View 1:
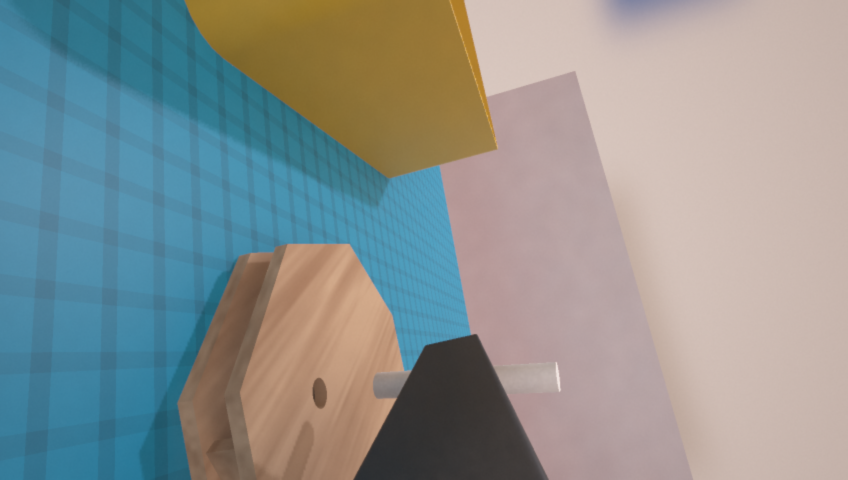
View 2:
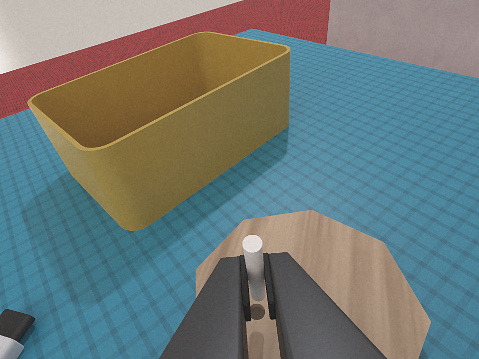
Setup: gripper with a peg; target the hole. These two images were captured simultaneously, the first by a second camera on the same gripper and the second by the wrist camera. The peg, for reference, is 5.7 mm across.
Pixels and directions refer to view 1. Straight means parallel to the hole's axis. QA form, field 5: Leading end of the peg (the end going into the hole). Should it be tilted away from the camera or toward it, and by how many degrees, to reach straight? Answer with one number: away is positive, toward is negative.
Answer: -4°

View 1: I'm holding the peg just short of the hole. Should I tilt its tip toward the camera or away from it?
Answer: Toward the camera.

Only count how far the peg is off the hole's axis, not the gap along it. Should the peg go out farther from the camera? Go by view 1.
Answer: No

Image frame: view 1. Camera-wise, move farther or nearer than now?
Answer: Nearer

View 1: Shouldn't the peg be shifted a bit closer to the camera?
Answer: Yes

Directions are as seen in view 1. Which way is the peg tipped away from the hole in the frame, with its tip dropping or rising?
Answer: rising
